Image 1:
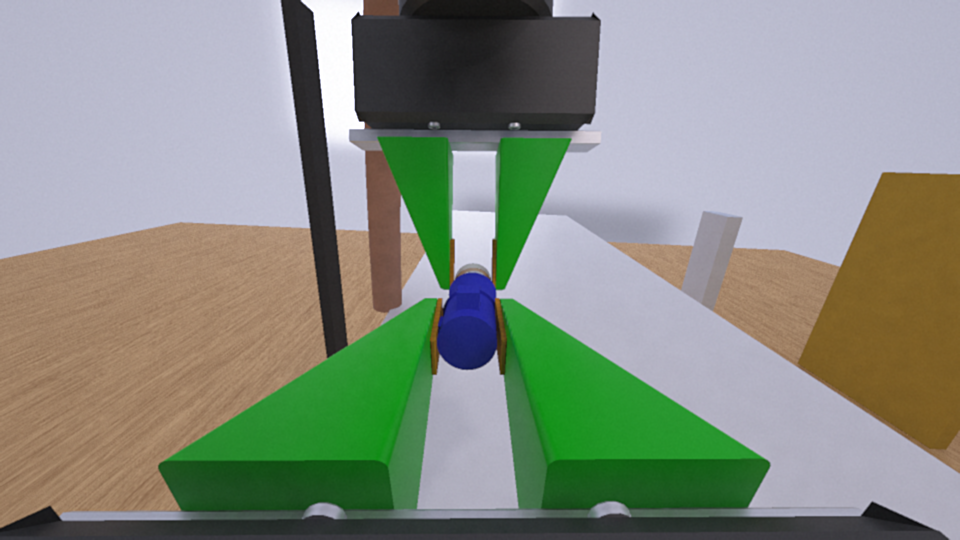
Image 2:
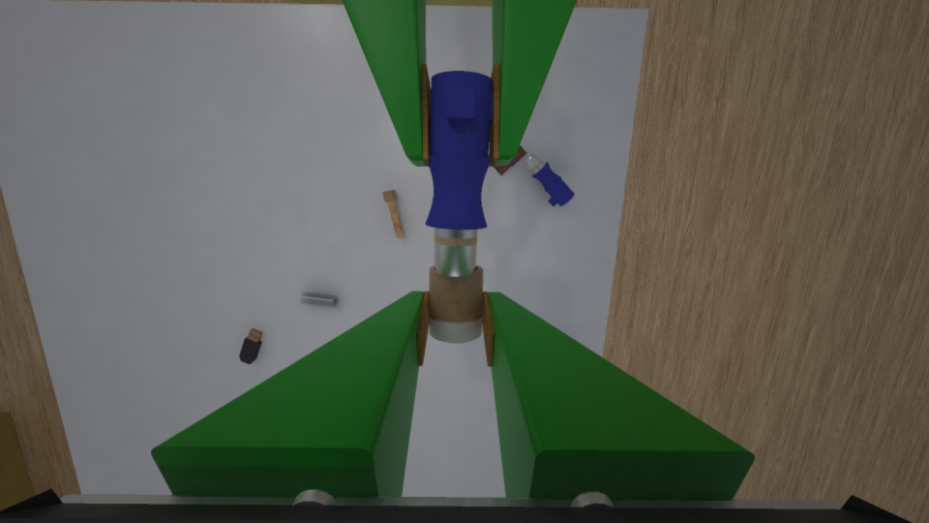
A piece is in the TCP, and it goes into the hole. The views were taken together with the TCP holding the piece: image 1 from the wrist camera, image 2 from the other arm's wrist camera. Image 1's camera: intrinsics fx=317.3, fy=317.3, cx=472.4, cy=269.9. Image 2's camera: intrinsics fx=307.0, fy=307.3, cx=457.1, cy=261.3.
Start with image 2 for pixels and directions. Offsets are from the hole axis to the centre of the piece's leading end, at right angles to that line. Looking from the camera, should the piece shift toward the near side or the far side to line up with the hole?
Far side
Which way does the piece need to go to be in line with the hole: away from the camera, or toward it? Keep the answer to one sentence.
It needs to go away from the camera.
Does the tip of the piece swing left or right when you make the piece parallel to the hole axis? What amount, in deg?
right, 2°
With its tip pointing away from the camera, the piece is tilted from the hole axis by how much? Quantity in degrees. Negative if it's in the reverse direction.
4
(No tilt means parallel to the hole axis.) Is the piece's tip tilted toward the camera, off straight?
No.
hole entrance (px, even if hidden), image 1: (472, 298)
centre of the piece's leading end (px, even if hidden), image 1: (473, 283)
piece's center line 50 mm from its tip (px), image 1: (467, 335)
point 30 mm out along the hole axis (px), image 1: (471, 333)
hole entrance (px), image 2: (456, 268)
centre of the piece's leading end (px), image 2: (454, 271)
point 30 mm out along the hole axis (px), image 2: (457, 179)
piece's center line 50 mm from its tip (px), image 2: (461, 101)
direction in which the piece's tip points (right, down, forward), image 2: [-0.04, 0.96, 0.26]
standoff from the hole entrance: 0.6 mm
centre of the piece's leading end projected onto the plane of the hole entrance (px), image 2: (454, 273)
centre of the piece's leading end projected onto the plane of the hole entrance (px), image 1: (473, 283)
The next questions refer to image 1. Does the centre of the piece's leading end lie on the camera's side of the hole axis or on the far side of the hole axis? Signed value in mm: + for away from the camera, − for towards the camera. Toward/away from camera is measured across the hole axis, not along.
-7.7
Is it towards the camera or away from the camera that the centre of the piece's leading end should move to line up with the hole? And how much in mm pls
away, 7.7 mm
